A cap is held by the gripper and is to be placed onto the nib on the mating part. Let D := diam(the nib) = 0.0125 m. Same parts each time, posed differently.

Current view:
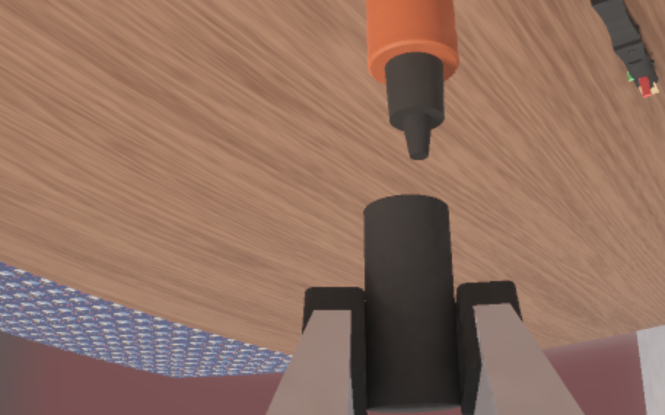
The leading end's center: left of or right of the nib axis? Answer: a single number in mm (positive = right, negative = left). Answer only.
-3.1
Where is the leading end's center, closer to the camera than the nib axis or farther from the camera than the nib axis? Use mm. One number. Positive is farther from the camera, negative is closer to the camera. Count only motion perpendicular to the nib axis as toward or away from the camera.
8.8
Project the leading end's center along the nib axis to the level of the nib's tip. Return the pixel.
(404, 175)
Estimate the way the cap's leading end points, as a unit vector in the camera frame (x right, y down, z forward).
[-0.02, -0.81, 0.58]

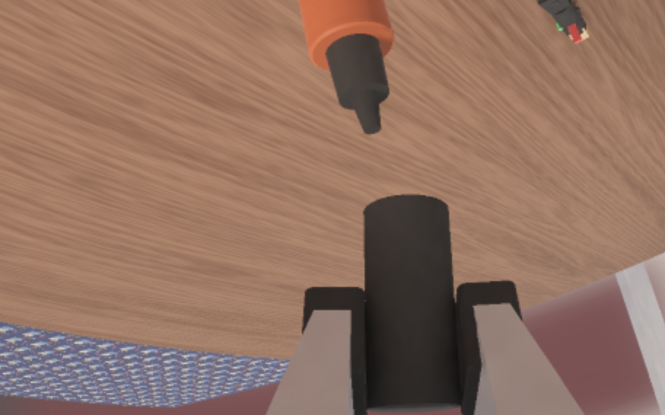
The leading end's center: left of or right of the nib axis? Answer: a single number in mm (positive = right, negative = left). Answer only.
2.7
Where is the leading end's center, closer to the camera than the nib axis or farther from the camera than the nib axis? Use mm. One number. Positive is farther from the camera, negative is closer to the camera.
3.1
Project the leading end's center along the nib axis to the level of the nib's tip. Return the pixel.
(386, 133)
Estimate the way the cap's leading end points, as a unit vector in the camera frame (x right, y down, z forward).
[-0.02, -0.81, 0.58]

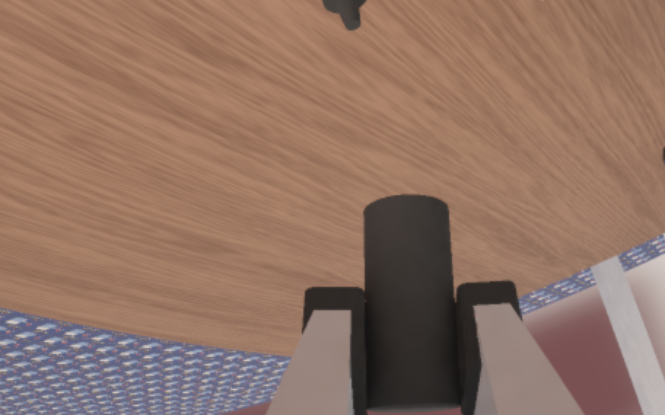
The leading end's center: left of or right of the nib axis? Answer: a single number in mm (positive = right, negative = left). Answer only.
0.0
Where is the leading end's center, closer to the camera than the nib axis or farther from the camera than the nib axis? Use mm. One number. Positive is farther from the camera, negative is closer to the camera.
0.0
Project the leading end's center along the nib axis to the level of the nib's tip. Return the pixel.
(353, 25)
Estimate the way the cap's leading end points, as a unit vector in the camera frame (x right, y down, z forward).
[-0.02, -0.81, 0.58]

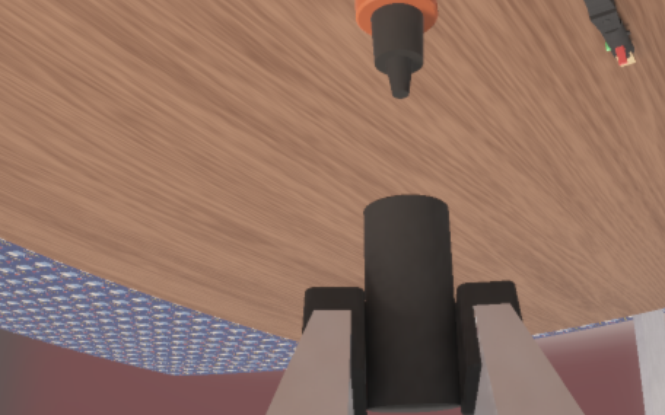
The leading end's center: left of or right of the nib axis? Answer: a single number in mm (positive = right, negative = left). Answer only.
0.0
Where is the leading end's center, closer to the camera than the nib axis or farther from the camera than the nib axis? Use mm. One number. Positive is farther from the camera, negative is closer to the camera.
0.0
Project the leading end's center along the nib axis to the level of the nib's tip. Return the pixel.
(400, 94)
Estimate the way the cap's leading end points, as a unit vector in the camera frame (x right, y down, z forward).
[-0.02, -0.81, 0.58]

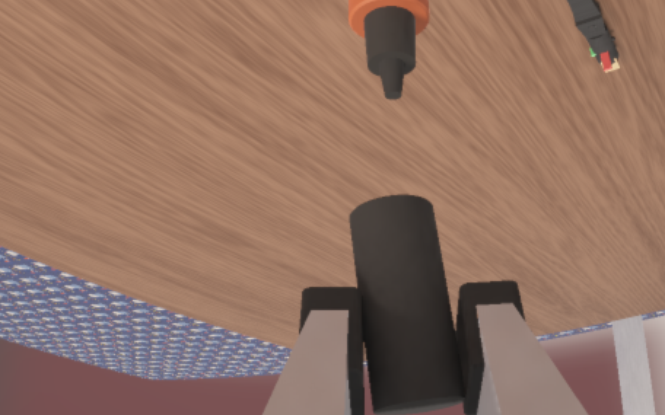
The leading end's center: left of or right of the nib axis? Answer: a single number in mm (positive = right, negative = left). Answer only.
-1.6
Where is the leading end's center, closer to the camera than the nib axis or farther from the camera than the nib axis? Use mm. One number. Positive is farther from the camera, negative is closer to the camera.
-1.6
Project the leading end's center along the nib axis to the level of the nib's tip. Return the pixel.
(385, 92)
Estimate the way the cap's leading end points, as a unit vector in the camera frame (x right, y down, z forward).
[-0.12, -0.78, 0.62]

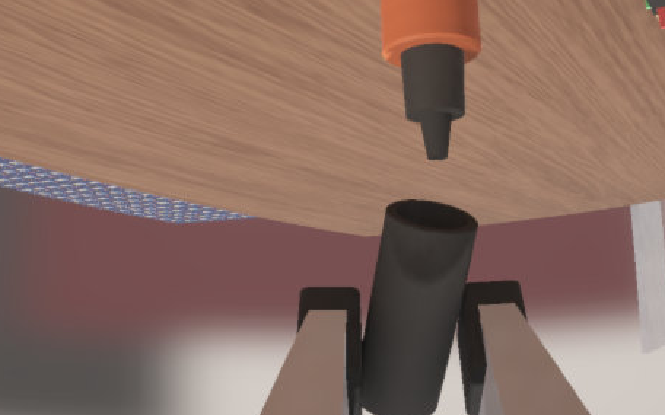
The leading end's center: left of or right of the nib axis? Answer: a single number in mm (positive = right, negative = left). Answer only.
-1.4
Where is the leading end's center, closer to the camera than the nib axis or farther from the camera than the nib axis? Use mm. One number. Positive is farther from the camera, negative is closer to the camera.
0.5
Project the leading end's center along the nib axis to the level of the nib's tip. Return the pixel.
(429, 159)
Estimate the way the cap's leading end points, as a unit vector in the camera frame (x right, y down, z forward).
[0.15, -0.98, -0.08]

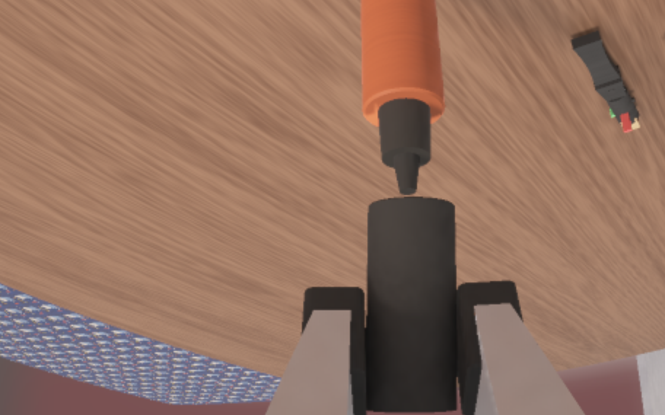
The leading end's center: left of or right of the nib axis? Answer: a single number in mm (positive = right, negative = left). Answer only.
0.6
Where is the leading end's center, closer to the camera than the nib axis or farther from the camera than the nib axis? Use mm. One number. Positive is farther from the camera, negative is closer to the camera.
-13.6
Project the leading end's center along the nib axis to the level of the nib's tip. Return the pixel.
(409, 164)
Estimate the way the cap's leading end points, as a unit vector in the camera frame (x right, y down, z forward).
[0.01, -0.90, 0.45]

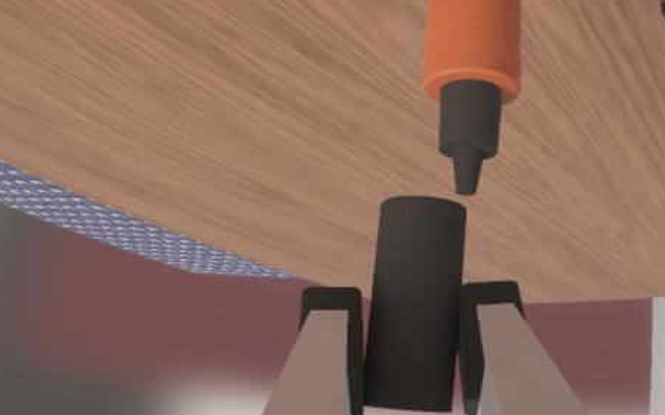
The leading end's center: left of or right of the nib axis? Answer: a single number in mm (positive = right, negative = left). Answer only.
-7.9
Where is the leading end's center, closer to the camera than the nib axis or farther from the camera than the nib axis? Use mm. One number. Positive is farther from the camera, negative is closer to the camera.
10.5
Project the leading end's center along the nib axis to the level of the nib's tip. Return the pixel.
(424, 204)
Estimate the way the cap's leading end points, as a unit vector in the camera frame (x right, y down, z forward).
[0.10, -0.87, 0.48]
